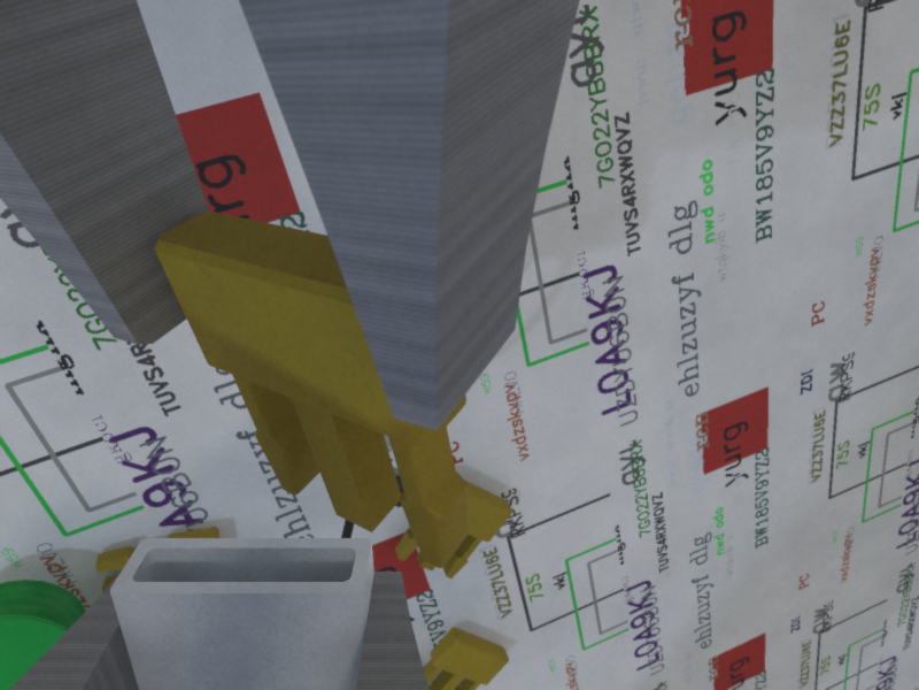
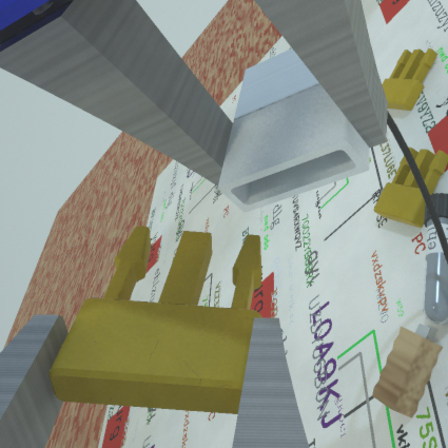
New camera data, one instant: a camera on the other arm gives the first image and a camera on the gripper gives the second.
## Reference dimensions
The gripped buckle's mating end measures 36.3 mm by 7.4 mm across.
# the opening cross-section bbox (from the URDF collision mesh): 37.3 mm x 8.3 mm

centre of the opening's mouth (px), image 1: [247, 564]
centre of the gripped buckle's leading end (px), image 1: [370, 508]
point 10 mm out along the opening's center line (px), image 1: [239, 518]
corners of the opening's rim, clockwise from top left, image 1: [150, 547], [357, 547], [350, 582], [129, 582]
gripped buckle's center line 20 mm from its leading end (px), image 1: [337, 412]
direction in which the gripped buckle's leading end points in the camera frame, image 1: [0.14, 0.80, 0.59]
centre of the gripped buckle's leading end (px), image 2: [198, 241]
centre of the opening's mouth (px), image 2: [291, 178]
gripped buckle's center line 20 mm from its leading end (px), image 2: [180, 298]
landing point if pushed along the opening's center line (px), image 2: [210, 190]
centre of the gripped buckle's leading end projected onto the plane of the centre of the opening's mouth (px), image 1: [375, 592]
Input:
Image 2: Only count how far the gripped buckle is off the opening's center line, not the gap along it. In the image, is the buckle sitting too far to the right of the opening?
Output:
No
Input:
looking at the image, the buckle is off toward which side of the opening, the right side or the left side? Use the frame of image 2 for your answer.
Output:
the left side
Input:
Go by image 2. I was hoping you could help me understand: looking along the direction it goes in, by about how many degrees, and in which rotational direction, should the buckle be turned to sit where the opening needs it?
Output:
35° counterclockwise
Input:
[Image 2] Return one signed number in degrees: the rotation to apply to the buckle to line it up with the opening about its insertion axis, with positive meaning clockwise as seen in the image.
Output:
-35
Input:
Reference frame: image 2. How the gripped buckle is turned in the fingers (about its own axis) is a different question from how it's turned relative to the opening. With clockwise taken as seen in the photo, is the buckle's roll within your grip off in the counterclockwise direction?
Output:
No
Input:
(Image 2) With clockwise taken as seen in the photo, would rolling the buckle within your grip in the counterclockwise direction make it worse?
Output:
No
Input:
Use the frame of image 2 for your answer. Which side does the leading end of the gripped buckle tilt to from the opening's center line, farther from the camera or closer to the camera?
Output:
farther
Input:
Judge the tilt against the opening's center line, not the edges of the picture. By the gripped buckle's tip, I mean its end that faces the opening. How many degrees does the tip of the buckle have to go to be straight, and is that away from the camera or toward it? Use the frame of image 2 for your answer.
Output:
14°, toward the camera
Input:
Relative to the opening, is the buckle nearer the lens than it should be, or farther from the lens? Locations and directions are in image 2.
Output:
Farther
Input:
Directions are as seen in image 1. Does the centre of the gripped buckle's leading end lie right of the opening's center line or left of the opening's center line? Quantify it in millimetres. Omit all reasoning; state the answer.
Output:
20.4 mm right
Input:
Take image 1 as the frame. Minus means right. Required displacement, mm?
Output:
20.4 mm
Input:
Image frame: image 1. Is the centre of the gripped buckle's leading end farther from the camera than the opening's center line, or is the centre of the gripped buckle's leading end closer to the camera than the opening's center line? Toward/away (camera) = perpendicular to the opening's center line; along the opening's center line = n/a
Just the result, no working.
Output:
closer
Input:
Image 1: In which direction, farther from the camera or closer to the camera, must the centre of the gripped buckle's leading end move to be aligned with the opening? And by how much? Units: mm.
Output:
12.8 mm farther
